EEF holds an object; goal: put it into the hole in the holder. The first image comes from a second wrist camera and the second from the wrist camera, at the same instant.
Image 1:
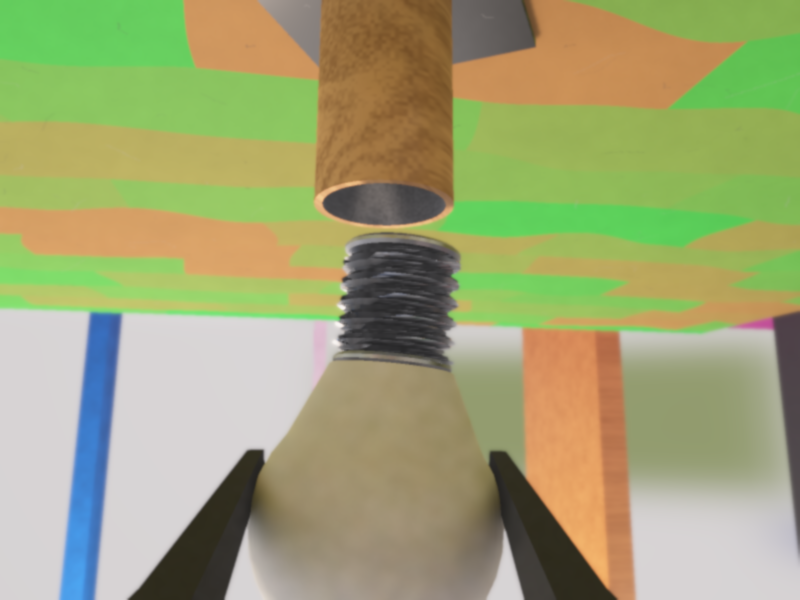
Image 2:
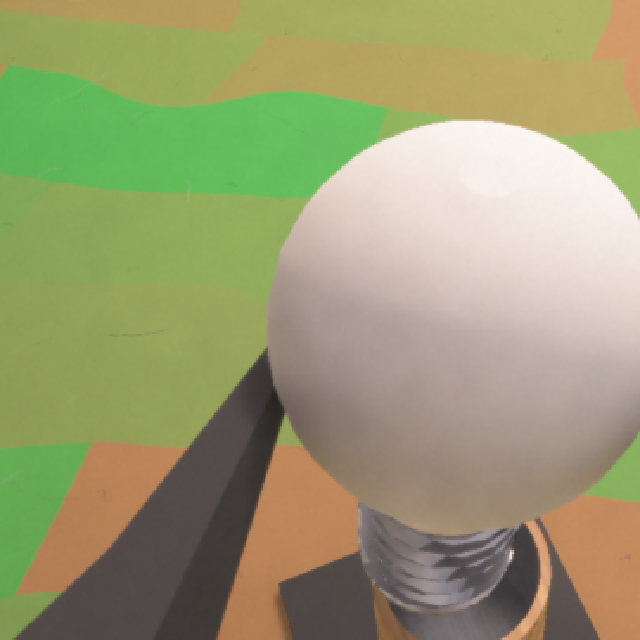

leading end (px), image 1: (403, 249)
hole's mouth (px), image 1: (384, 206)
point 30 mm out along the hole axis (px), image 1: (382, 342)
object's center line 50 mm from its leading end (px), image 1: (379, 488)
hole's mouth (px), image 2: (461, 566)
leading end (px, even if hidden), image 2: (435, 538)
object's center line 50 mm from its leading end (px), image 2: (464, 349)
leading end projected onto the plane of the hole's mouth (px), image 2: (436, 567)
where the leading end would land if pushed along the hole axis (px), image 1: (403, 206)
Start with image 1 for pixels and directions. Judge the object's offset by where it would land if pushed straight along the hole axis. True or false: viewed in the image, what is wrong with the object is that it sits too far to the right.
True
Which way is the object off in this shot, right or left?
It's off to the right.
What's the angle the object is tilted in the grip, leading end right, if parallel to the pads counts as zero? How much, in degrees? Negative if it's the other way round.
5
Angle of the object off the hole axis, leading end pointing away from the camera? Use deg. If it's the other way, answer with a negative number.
0
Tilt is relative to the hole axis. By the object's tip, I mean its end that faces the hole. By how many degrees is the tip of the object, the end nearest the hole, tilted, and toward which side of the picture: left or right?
5° to the right
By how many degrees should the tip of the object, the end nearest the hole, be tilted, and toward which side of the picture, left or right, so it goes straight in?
5° to the left
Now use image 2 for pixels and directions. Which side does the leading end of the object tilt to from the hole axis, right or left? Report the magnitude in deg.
left, 5°
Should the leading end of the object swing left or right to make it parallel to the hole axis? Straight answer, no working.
right
